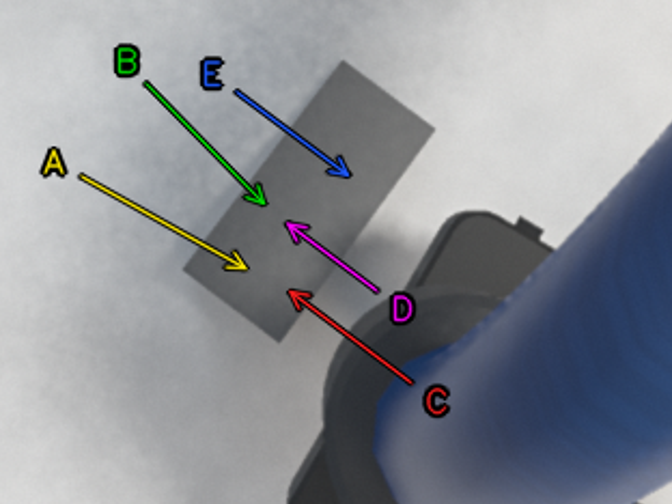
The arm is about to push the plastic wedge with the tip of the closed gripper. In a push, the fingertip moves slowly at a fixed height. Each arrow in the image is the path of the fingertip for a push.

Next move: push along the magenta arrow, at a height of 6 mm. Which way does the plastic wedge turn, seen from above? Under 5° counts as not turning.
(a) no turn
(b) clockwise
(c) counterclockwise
a
